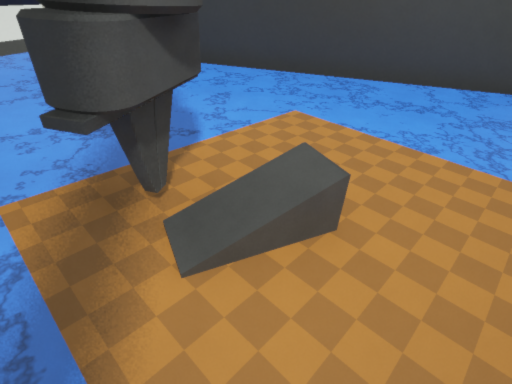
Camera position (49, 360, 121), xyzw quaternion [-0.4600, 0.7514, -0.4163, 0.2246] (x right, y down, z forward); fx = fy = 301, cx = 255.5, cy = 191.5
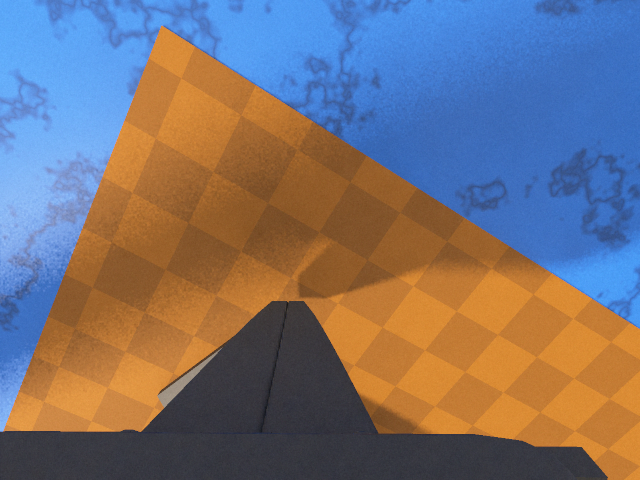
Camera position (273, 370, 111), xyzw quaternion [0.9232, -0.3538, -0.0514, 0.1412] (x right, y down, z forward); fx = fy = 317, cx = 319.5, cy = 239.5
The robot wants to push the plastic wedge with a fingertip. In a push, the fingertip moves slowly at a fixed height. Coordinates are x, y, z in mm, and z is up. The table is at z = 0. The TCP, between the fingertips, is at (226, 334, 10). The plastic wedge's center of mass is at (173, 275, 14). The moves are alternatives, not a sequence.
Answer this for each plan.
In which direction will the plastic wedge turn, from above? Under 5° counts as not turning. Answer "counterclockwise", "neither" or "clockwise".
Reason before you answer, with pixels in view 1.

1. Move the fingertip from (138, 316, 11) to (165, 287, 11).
Center of mass: (272, 204)
Path: (236, 268) to (262, 219)
Looking along the push, its line passes 2 mm left of the center of mass.
The fingertip meets that side 44° from head-on, so it slides along it, and the force ends up left of the center of mass.
That turns it clockwise.
Answer: clockwise

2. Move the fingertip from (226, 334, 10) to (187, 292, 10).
Center of mass: (272, 204)
Path: (155, 188) to (237, 203)
Looking along the push, its line passes 1 mm right of the center of mass.
The fingertip meets that side 50° from head-on, so it slides along it, and the force ends up right of the center of mass.
That turns it counterclockwise.
Answer: counterclockwise

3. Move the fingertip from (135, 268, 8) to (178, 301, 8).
Center of mass: (272, 204)
Path: (319, 247) to (230, 219)
Looking along the push, its line passes 17 mm left of the center of mass.
Pushing on the left turns it clockwise.
Answer: clockwise

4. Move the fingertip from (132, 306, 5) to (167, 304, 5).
Center of mass: (272, 204)
Path: (261, 278) to (234, 234)
Looking along the push, its line passes 28 mm left of the center of mass.
Pushing on the left turns it clockwise.
Answer: clockwise

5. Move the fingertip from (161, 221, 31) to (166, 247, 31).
Center of mass: (272, 204)
Path: (358, 171) to (320, 175)
Looking along the push, its line passes 1 mm left of the center of mass.
That leaves almost no lever to turn it.
Answer: neither

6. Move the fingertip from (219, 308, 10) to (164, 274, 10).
Center of mass: (272, 204)
Path: (196, 184) to (281, 216)
Looking along the push, its line passes 4 mm right of the center of mass.
The fingertip meets that side 35° from head-on, so it slides along it, and the force ends up right of the center of mass.
That turns it counterclockwise.
Answer: counterclockwise

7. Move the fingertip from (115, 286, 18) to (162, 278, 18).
Center of mass: (272, 204)
Path: (319, 271) to (278, 209)
Looking along the push, its line passes 1 mm left of the center of mass.
That leaves almost no lever to turn it.
Answer: neither
